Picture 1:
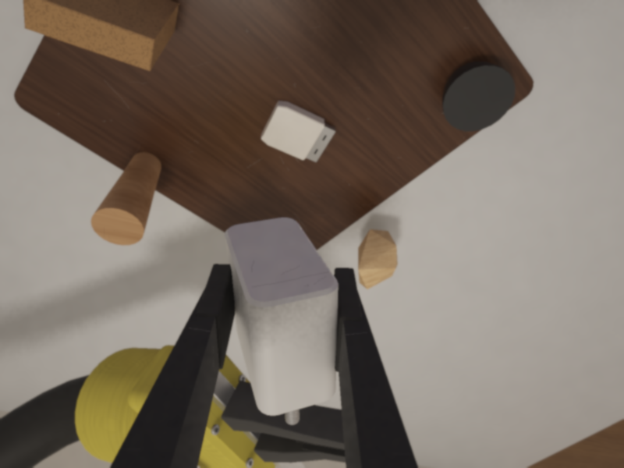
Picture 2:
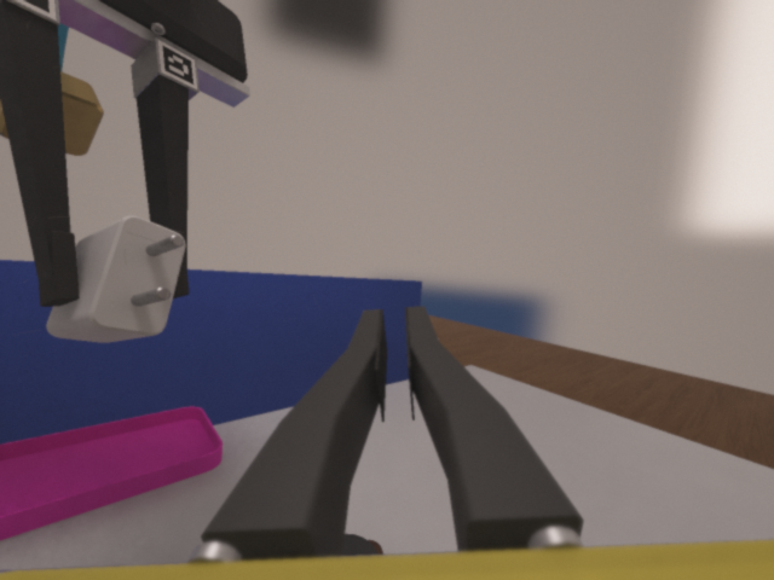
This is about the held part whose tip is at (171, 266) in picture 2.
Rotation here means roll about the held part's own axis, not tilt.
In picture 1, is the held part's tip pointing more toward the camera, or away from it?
away
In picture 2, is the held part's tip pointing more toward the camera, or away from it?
toward
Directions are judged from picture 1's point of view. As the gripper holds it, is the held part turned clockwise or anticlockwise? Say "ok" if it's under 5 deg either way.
anticlockwise
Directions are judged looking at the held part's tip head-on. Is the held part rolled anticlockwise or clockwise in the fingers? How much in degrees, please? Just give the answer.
18 deg clockwise
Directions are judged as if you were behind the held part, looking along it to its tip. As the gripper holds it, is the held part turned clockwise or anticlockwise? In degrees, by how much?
18 deg anticlockwise
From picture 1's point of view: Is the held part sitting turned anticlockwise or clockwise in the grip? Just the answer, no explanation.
anticlockwise
